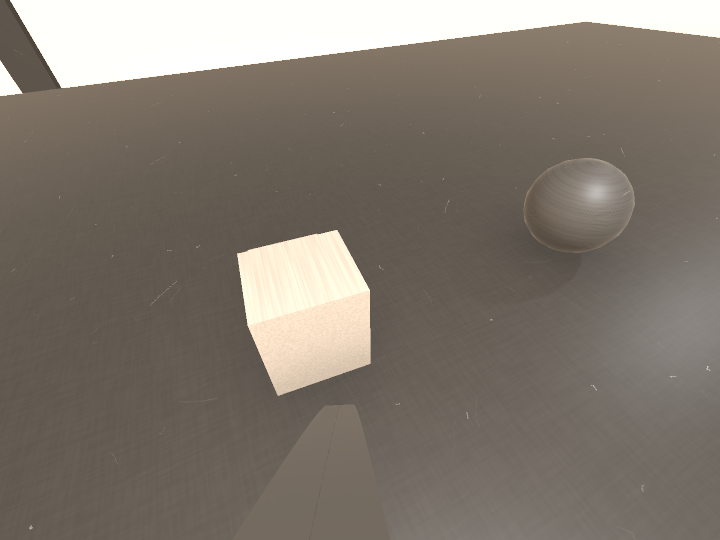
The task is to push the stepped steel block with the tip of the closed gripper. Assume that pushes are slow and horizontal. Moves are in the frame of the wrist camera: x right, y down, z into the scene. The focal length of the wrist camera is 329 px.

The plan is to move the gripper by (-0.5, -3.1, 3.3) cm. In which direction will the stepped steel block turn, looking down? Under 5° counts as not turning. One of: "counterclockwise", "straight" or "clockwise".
counterclockwise

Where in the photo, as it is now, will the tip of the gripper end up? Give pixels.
(334, 326)

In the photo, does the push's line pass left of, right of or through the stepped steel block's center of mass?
Right of it
